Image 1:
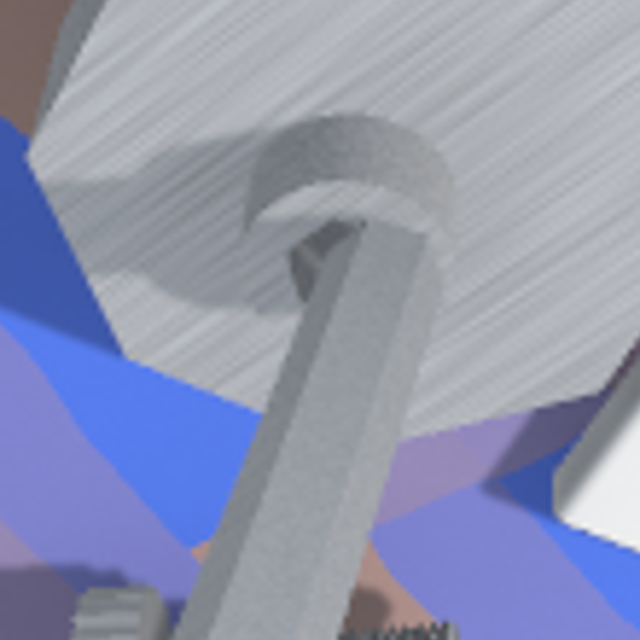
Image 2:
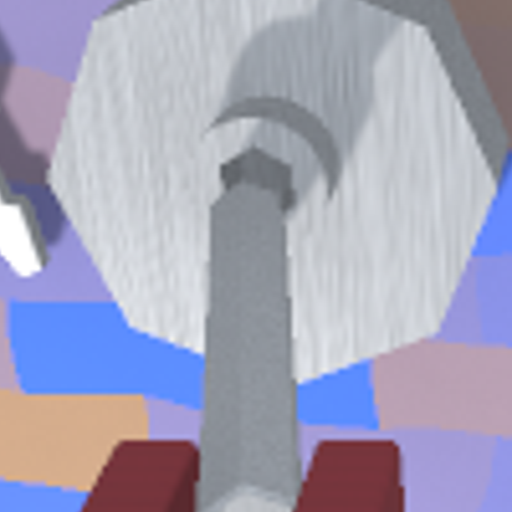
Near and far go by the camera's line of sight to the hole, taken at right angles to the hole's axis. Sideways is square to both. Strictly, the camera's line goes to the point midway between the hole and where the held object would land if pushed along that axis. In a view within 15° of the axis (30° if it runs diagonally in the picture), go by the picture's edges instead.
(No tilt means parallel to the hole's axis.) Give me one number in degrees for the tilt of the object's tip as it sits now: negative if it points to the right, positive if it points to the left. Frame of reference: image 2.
+9.6°

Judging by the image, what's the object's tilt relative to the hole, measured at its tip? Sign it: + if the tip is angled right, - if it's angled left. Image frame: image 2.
-9.6°

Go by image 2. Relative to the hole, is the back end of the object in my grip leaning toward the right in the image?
Yes

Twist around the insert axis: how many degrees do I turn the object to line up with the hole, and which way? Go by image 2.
5.9°, clockwise

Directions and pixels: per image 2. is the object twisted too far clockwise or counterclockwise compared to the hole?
counterclockwise

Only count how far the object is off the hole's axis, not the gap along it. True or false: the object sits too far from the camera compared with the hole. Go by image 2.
True

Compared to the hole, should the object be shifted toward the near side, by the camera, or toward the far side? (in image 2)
Toward the near side, 3 mm.
